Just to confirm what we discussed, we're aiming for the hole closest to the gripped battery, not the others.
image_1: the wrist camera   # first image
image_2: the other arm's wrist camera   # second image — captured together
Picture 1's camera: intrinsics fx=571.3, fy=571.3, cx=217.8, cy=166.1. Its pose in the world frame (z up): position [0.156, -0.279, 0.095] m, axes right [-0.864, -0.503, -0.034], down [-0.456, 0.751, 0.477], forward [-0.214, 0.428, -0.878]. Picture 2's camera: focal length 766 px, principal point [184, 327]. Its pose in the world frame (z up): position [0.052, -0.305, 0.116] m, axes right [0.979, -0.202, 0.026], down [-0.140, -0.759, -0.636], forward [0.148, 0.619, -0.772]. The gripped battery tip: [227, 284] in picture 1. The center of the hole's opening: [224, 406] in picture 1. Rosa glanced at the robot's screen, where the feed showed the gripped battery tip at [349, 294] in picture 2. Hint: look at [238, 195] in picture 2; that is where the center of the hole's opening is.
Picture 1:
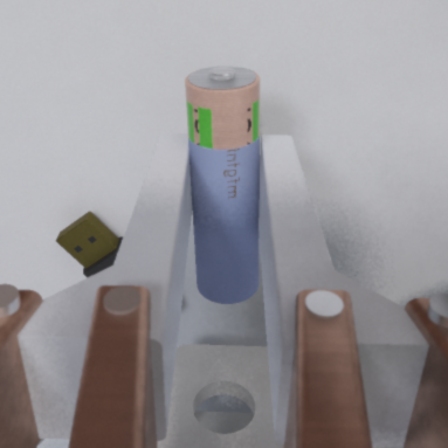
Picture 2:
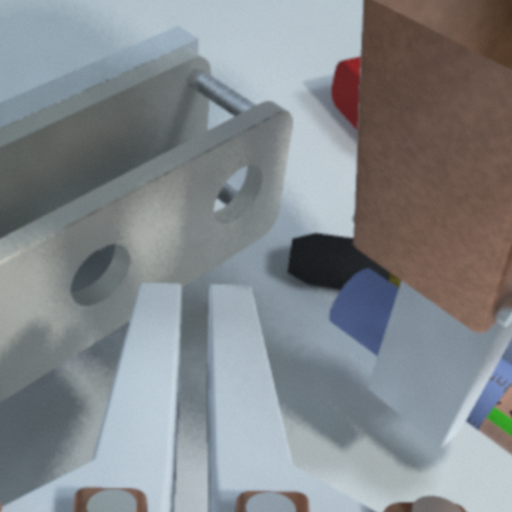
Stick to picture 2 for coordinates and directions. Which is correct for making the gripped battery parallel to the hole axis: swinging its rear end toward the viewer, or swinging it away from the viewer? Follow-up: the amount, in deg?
toward, 2°

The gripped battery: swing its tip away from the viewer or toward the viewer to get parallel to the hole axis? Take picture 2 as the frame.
away

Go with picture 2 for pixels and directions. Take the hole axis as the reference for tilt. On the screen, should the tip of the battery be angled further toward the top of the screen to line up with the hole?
Yes

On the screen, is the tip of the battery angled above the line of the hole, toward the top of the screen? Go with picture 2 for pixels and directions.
No

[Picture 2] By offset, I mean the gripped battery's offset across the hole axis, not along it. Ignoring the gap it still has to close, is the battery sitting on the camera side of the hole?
No

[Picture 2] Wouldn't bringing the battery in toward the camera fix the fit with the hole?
Yes

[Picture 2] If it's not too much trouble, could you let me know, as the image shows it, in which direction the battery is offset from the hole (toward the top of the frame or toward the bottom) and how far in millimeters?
Toward the bottom of the frame, 3 mm
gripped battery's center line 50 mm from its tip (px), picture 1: [222, 76]
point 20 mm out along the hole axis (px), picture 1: [225, 348]
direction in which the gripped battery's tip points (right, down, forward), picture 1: [0.03, 0.88, 0.47]
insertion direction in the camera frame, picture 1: [-0.01, 0.88, 0.48]
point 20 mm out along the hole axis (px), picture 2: [300, 240]
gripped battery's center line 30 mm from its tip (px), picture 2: [466, 377]
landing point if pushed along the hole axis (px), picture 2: [236, 210]
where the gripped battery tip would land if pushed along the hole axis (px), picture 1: [225, 391]
